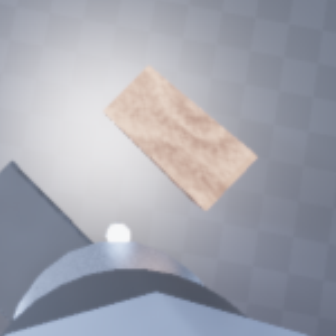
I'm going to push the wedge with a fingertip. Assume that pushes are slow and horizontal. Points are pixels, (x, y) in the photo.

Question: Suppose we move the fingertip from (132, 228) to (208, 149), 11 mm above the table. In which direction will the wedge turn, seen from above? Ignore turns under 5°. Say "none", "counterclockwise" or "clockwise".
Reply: counterclockwise
